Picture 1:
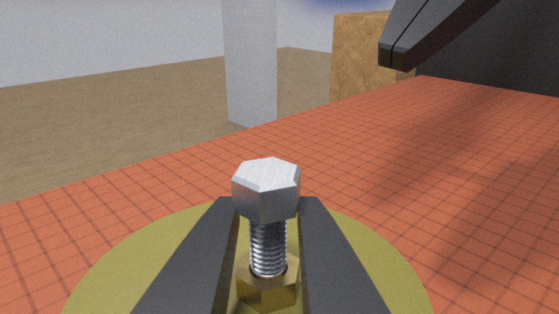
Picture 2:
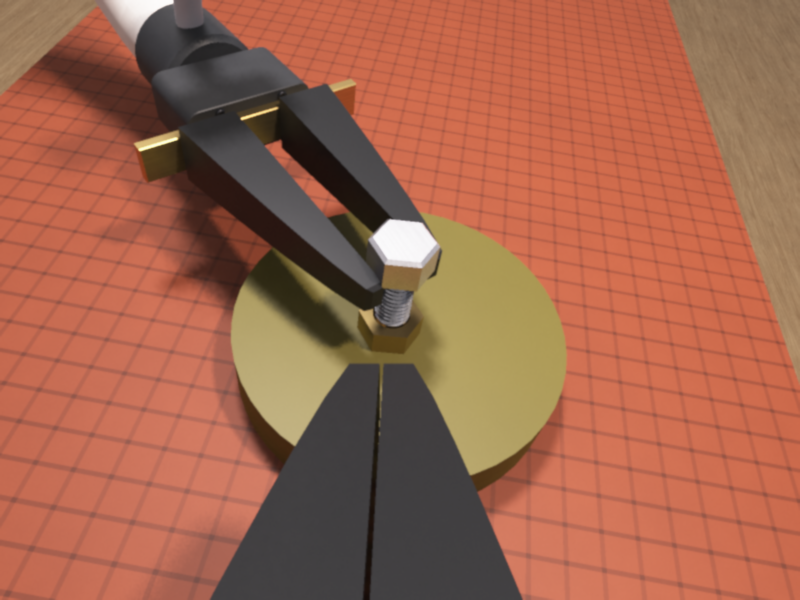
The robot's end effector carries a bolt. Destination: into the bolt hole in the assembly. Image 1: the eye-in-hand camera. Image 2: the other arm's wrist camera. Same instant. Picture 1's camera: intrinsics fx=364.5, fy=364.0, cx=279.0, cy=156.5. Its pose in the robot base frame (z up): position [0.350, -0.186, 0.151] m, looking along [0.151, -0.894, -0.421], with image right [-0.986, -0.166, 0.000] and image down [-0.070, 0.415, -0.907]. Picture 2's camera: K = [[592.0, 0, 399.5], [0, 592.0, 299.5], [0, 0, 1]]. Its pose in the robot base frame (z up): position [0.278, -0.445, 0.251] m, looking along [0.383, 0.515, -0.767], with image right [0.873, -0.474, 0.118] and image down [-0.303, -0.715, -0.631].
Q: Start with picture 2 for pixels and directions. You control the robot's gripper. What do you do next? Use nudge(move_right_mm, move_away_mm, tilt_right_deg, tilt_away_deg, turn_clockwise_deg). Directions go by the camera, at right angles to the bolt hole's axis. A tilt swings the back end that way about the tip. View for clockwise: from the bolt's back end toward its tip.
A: nudge(-0.2, 0.2, 0, 0, 0)
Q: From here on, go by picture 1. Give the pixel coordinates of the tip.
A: [268, 265]
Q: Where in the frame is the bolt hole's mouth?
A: [268, 266]
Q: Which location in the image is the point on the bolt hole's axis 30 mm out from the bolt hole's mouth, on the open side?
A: [267, 209]
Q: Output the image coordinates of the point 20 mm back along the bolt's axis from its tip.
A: [267, 228]
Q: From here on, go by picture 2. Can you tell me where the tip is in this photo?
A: [392, 313]
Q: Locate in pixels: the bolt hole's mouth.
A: [391, 313]
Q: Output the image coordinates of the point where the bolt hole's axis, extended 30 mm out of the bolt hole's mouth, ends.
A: [399, 269]
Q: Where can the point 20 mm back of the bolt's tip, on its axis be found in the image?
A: [397, 285]
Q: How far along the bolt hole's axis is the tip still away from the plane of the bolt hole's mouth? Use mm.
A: 0.2 mm
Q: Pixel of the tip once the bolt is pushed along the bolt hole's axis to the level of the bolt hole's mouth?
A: [391, 313]
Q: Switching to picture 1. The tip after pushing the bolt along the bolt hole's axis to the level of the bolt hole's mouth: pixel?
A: [268, 266]
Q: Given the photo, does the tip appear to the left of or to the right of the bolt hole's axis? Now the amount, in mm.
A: 0.0 mm
